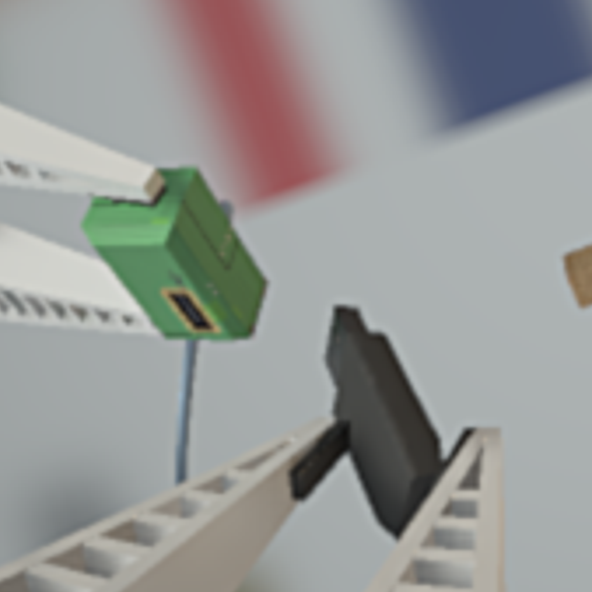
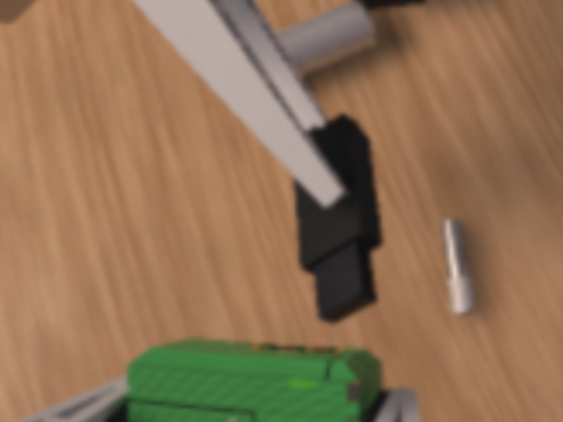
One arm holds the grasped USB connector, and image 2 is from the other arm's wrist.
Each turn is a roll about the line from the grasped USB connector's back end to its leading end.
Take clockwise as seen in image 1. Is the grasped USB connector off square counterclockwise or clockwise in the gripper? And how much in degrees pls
Clockwise, 22 degrees
